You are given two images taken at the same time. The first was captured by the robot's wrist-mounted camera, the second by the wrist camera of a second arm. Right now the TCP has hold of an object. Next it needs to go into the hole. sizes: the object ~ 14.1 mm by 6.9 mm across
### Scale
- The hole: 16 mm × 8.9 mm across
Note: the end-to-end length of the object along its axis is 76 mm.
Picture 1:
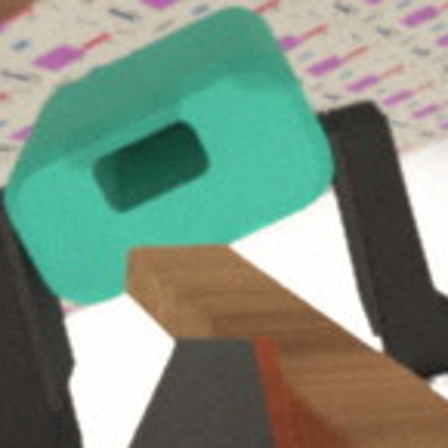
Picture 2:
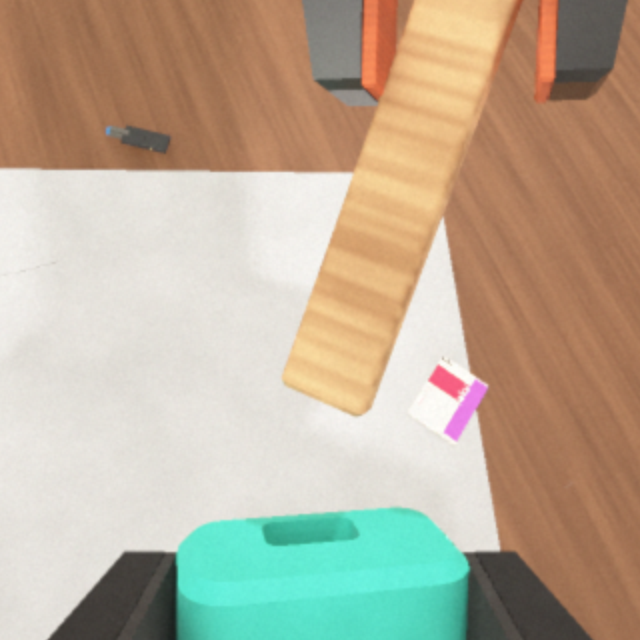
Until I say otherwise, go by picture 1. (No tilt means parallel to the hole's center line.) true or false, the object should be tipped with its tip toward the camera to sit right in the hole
true
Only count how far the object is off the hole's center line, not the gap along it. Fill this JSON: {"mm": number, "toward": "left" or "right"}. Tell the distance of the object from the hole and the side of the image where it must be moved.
{"mm": 3.8, "toward": "left"}
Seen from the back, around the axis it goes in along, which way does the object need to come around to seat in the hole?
Counterclockwise
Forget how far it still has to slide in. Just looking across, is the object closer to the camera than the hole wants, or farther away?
farther away
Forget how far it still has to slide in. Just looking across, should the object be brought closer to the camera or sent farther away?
closer
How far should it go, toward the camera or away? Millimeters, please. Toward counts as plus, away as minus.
+6.9 mm
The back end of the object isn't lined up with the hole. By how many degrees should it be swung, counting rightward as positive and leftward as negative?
-18°
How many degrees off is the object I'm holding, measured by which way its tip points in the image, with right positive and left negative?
-18°
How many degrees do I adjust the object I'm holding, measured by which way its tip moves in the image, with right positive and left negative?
18°
